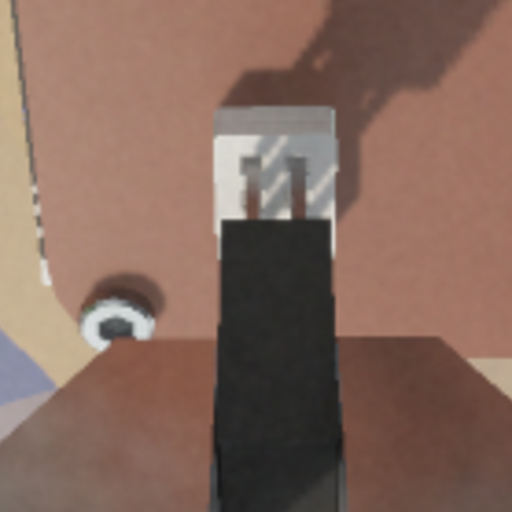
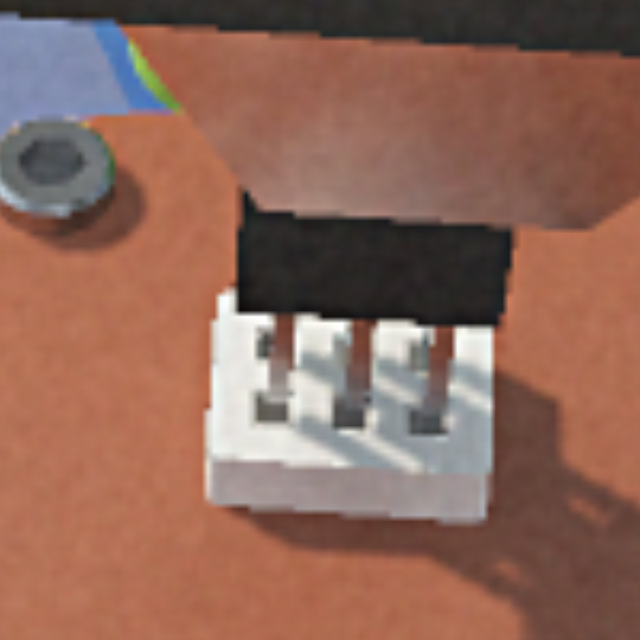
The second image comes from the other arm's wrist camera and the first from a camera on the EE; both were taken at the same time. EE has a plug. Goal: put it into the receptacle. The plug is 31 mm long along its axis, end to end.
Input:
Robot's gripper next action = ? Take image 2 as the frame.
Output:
It's lined up and straight, so slide it straight in.
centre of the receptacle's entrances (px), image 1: (275, 200)
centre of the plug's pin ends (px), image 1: (275, 207)
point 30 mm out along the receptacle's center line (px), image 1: (277, 482)
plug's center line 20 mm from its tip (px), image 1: (277, 387)
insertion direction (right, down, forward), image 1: [-0.02, -0.69, 0.72]
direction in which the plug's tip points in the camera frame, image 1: [-0.02, -0.69, 0.72]
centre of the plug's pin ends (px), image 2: (357, 366)
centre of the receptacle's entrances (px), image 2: (352, 381)
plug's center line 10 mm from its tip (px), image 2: (371, 223)
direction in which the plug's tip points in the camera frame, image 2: [-0.03, 0.77, 0.64]
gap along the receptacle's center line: 1.1 mm
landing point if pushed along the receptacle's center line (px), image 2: (355, 381)
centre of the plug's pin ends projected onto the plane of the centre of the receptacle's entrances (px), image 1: (275, 198)
